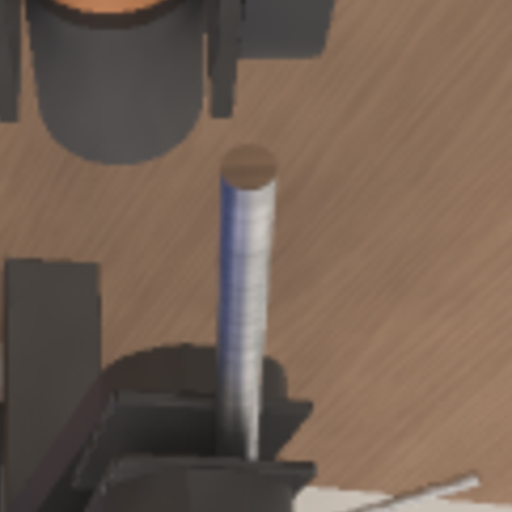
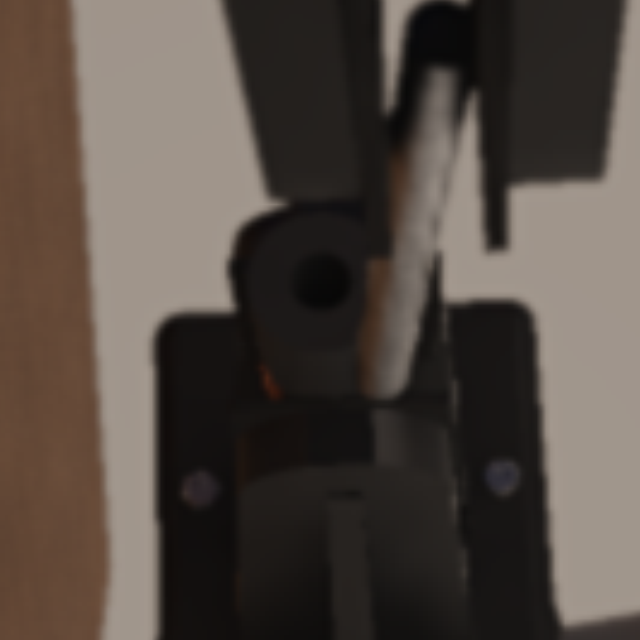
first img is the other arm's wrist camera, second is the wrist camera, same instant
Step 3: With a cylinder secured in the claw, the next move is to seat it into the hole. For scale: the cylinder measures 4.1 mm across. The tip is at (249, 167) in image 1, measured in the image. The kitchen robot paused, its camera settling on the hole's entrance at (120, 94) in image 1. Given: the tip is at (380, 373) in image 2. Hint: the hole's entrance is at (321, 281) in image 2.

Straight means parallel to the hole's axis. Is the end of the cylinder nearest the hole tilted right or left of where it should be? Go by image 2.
left
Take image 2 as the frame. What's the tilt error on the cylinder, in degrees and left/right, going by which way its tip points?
3.4° left
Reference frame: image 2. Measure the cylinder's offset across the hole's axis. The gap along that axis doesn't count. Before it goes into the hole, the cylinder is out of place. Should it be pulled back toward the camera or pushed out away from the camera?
Pushed out
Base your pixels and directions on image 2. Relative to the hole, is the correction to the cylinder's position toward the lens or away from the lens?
Away from the lens
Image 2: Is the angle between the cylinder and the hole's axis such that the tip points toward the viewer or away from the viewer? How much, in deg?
Away, 0.3°
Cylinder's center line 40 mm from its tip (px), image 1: (235, 426)
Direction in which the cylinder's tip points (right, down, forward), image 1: [-0.06, -0.46, -0.89]
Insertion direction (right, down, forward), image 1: [-0.05, -0.41, -0.91]
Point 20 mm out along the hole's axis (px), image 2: (311, 174)
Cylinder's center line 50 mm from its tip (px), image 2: (438, 58)
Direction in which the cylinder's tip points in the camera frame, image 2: [-0.06, 0.21, 0.98]
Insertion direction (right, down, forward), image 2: [0.00, 0.21, 0.98]
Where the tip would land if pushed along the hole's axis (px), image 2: (380, 386)
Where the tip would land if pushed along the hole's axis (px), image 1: (250, 141)
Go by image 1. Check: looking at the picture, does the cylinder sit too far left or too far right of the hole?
Too far right
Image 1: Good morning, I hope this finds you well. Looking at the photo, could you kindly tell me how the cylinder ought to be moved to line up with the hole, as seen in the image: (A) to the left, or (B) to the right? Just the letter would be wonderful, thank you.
A
